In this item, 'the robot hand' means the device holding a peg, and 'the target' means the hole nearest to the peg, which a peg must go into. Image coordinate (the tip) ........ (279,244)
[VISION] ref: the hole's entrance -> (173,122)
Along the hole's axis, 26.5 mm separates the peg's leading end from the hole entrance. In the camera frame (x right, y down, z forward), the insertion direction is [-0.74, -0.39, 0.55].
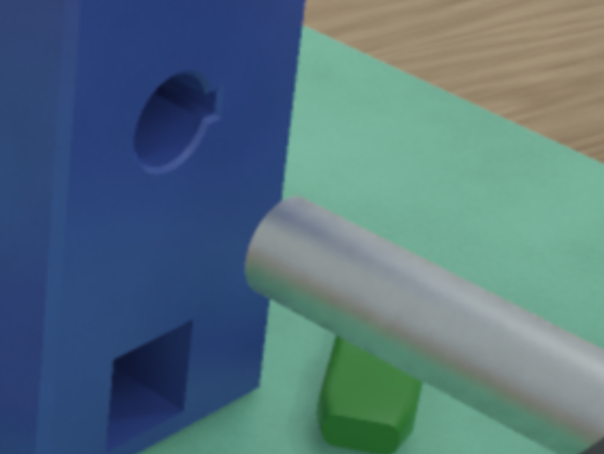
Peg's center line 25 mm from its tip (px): (426,321)
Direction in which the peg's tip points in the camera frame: [-0.76, -0.38, 0.53]
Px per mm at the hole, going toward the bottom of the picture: 7.0
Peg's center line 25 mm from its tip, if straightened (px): (422,323)
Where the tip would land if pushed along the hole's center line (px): (141,167)
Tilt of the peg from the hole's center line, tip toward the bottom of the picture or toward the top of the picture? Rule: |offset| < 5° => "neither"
neither
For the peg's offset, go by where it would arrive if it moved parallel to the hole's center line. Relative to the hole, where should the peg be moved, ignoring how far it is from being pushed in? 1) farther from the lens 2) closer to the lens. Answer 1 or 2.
1
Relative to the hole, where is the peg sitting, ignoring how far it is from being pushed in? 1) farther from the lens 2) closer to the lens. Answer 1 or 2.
2
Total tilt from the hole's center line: 2°
